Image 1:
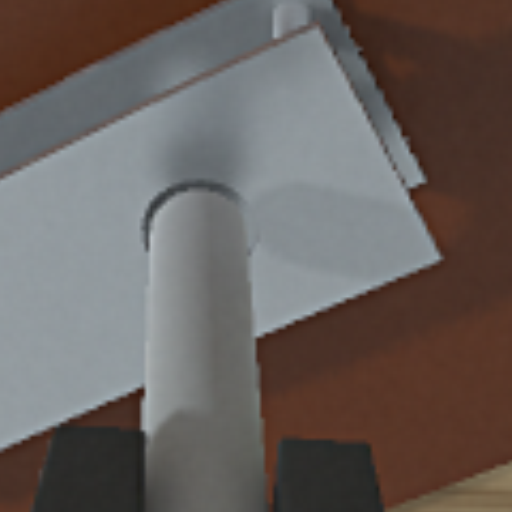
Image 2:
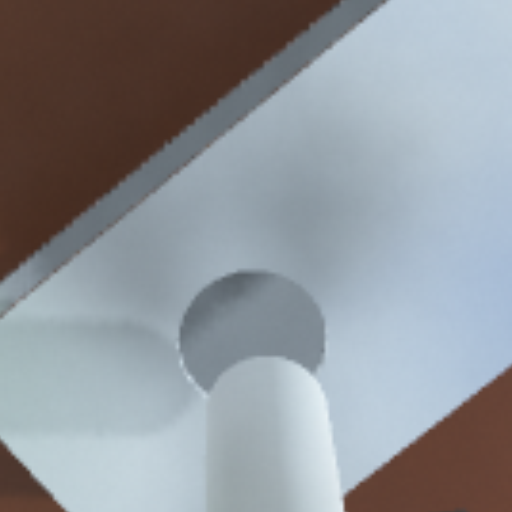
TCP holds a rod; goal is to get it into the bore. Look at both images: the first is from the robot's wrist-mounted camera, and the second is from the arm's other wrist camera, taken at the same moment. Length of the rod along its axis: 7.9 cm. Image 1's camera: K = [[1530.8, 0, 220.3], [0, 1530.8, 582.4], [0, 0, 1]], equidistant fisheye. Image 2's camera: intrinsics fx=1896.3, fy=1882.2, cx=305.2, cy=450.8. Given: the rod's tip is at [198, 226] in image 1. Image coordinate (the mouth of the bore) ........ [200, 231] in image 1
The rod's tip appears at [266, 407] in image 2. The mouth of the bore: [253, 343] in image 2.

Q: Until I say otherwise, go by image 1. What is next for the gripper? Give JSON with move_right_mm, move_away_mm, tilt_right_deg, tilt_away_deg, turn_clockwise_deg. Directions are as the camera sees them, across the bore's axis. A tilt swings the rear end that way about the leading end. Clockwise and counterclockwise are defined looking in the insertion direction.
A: {"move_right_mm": 0.2, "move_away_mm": 4.5, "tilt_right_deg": -2, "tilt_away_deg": 3, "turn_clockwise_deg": 0}
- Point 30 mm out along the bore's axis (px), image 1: [192, 371]
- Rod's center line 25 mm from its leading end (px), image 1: [200, 335]
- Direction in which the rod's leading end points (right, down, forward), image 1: [-0.02, -0.64, 0.77]
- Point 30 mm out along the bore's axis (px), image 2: [270, 437]
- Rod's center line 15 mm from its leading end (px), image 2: [270, 467]
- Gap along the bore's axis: 6.8 mm
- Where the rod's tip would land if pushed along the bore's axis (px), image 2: [262, 387]
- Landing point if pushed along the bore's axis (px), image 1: [199, 199]
